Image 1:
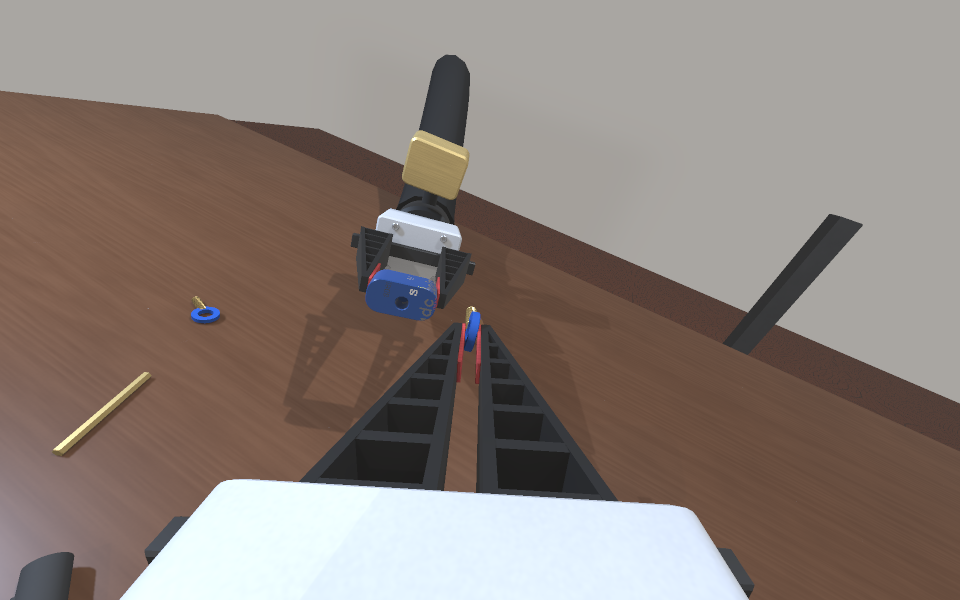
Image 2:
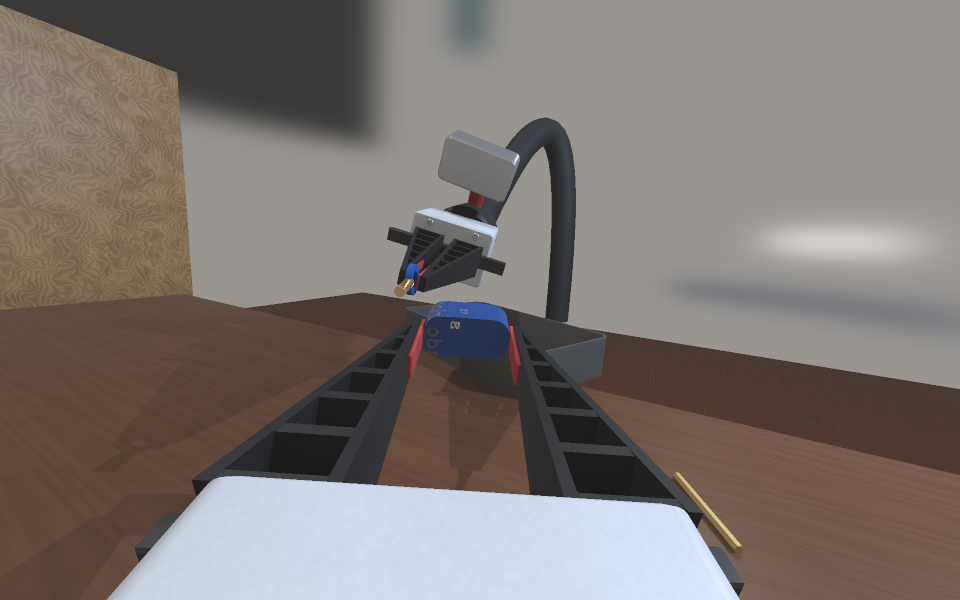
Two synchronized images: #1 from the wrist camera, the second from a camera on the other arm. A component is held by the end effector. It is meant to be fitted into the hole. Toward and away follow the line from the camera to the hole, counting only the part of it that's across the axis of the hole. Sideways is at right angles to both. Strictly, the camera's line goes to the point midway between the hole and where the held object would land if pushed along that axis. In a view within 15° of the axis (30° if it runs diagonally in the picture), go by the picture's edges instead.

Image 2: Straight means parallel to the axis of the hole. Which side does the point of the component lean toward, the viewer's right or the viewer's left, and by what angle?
The viewer's left, 5°

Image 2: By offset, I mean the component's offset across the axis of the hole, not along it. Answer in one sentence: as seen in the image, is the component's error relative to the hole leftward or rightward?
Its error is leftward.
